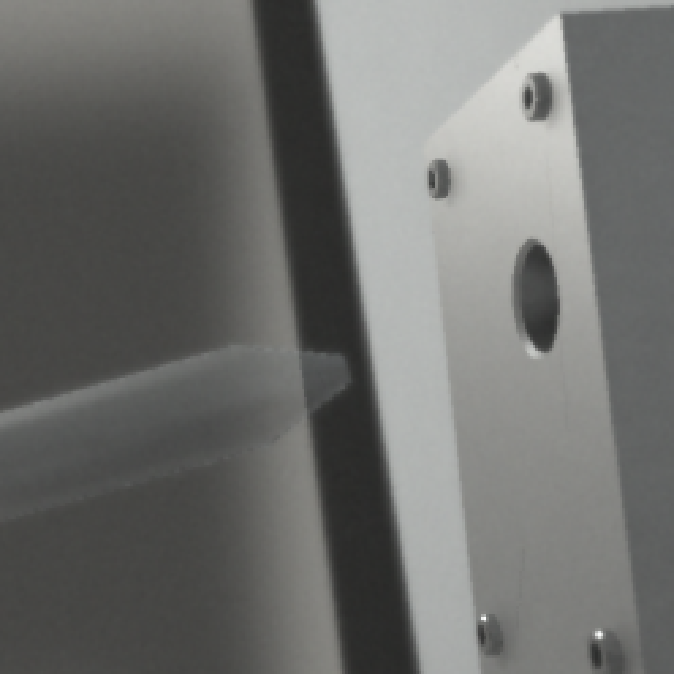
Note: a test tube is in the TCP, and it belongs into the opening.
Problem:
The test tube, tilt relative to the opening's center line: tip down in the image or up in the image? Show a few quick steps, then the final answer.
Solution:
Tip at [347, 368]
20 mm back along its center line: [120, 433]
If it were straight, that would be at [111, 381]
The difference has a component of 53.8 px down in the image
At about 11.63 px/mm, that's 53.8 / 11.63 = 4.6 mm
Its tail end leans asin(4.6 / 20) = 13° that way, so its tip points up in the image
=> Up
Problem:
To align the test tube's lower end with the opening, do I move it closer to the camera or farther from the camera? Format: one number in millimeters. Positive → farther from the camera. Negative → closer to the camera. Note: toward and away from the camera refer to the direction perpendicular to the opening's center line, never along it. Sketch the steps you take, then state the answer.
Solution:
Tip at [347, 368], opening at [534, 298]
Gap along the axis ≈ 18.7 mm
Pushed straight in, it lands at [569, 357]
Its miss has a component of 30.5 px closer to the camera
Scale that way ≈ 4.57 px/mm
Offset = 30.5 / 4.57 = 6.7 mm
=> 6.7
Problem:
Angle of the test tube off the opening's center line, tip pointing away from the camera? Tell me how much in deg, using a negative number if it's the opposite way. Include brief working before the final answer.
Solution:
If it were straight, the test tube would be seen about 76° from end-on
It's seen about 85° from end-on
Its tail end leans 85 - 76 = 9° farther from the camera, so its tip points closer to the camera
=> -9
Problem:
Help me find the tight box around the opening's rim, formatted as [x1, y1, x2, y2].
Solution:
[514, 244, 556, 353]
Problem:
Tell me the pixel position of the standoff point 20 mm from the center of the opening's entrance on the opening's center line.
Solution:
[310, 310]
